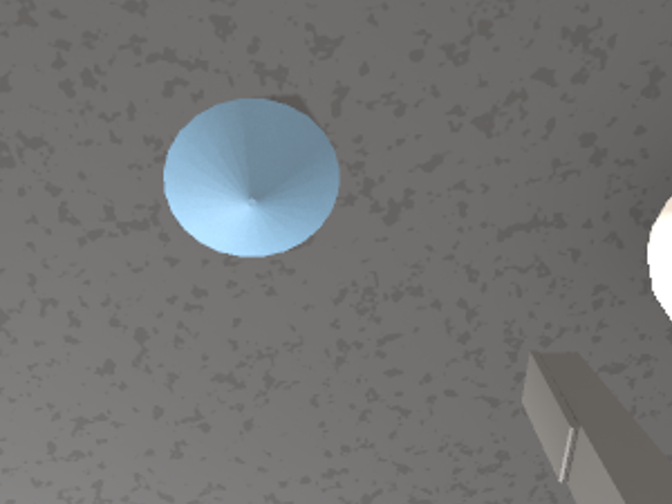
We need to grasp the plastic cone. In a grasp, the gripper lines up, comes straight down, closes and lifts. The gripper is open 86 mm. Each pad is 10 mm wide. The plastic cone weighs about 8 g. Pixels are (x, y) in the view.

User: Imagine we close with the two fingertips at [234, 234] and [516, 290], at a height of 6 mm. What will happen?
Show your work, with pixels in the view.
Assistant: Way in: a finger hits the plastic cone at [236, 222].
Answer: A finger hits the plastic cone on the way in.
